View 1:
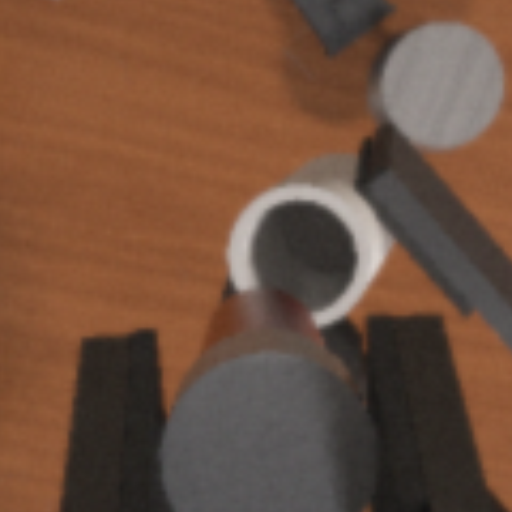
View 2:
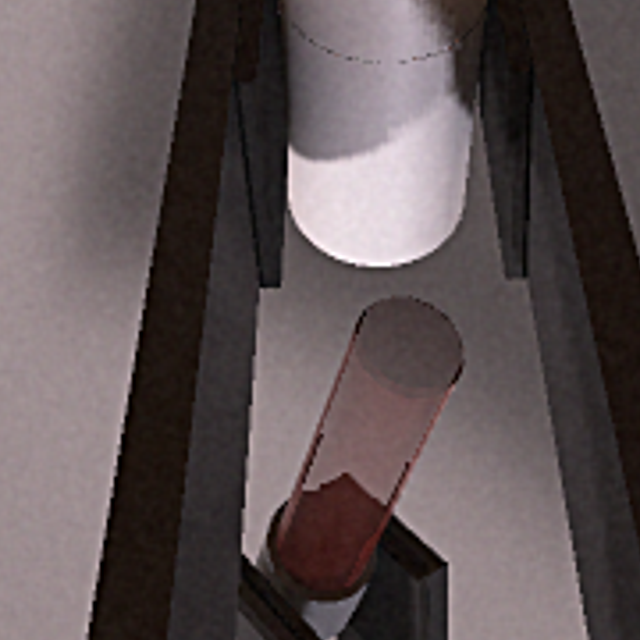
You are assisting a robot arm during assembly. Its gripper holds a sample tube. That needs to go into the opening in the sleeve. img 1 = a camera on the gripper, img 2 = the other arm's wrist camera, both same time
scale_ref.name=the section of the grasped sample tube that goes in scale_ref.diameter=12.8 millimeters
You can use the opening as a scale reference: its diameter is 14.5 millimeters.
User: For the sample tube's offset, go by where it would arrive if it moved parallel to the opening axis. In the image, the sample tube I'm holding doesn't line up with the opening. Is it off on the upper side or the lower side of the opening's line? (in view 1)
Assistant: lower
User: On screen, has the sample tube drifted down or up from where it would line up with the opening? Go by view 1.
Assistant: Down
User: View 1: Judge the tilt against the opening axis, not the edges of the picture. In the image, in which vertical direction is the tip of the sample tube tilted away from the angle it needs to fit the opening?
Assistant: Down
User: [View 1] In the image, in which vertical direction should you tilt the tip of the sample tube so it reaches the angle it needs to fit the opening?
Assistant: Up
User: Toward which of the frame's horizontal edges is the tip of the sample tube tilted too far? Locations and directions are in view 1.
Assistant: Toward the bottom edge
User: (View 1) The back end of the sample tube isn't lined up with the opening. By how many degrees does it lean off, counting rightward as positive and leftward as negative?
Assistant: +10.8°
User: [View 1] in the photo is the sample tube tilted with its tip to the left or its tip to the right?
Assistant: left
